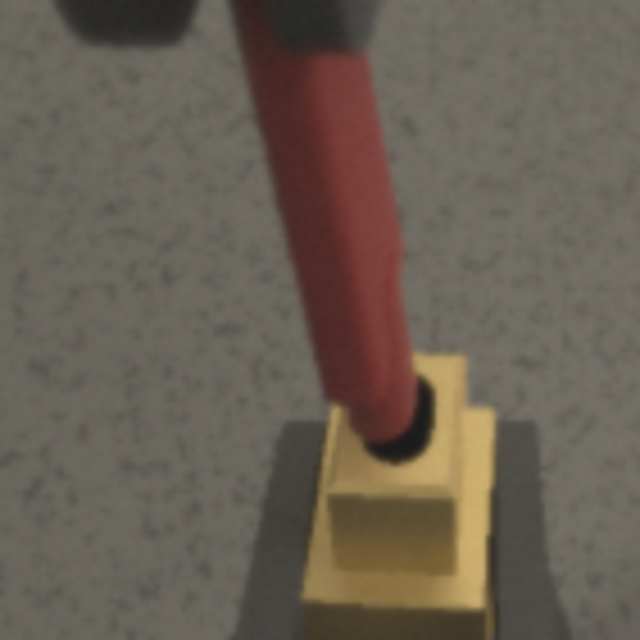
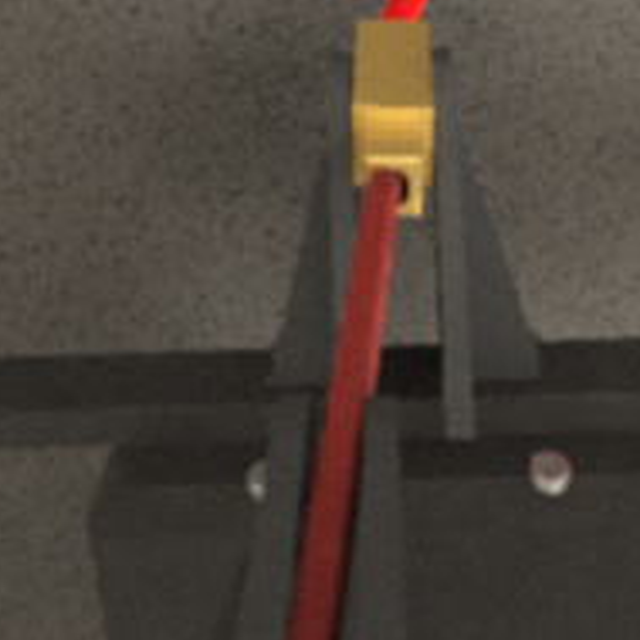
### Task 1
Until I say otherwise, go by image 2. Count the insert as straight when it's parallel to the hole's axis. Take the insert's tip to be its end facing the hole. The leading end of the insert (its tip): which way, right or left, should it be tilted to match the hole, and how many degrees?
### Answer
Left, 5°

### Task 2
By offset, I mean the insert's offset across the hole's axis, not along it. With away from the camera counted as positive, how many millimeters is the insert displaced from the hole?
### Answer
-0.7 mm

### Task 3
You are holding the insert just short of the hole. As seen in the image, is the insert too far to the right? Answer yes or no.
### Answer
No
